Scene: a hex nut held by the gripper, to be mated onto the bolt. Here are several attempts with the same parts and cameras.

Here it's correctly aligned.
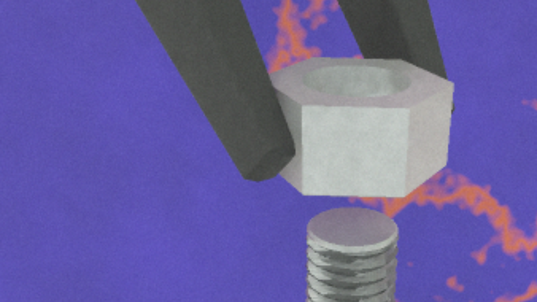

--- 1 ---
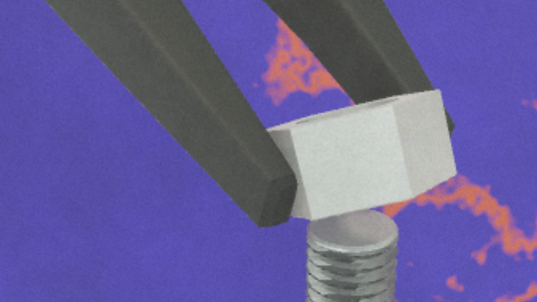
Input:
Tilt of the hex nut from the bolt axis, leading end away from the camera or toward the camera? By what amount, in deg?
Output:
15° toward

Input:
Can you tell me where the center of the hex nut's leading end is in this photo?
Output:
(366, 194)

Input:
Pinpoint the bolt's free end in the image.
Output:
(352, 225)

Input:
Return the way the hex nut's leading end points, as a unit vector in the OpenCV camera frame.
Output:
[0.23, 0.95, 0.23]

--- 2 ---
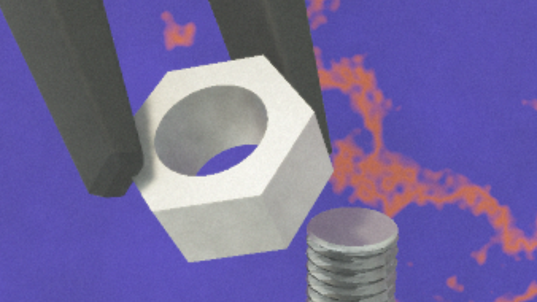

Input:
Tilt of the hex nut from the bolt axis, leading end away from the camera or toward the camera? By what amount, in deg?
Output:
29° away

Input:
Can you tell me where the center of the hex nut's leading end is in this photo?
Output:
(240, 186)

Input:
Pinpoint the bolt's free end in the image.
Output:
(352, 225)

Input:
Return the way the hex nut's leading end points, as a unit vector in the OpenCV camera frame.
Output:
[0.18, 0.52, 0.84]
